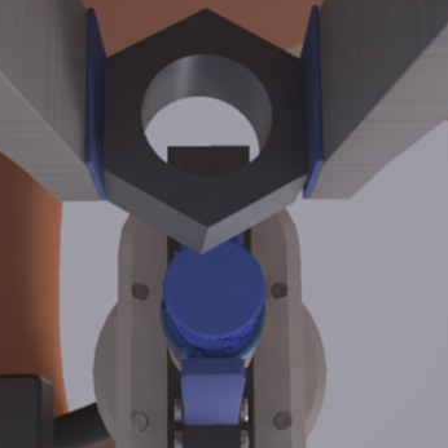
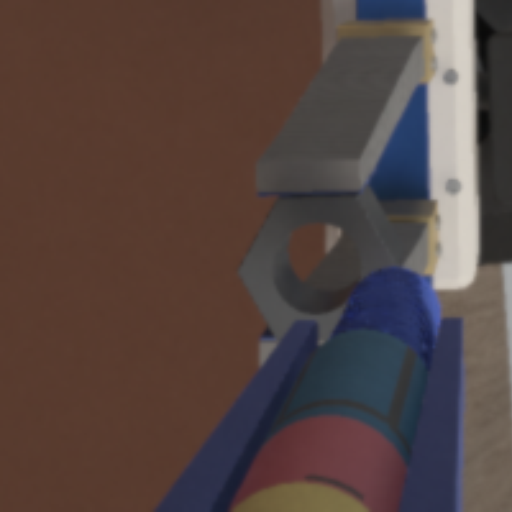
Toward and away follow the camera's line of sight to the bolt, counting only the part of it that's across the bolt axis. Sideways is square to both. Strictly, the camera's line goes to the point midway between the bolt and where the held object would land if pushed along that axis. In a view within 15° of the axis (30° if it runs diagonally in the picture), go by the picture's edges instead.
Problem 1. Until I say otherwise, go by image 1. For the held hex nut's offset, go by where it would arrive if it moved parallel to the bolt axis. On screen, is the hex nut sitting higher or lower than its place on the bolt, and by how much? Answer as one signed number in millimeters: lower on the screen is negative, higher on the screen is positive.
+16 mm
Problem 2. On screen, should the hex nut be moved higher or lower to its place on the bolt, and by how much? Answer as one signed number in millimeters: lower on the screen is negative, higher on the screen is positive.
-16 mm
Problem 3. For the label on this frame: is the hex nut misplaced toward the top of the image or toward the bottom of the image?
Top
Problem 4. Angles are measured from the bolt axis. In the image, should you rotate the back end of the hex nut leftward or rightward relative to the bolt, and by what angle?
Leftward, 4°
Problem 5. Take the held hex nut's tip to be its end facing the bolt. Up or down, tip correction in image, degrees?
Up 3°
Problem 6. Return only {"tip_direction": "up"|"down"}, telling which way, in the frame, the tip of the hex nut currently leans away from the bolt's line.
{"tip_direction": "down"}
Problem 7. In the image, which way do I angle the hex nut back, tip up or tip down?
Tip up
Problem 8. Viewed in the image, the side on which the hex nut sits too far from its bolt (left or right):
Left
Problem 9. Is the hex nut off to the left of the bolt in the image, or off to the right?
It's off to the left.
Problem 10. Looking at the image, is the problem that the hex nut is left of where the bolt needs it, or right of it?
It's left of it.
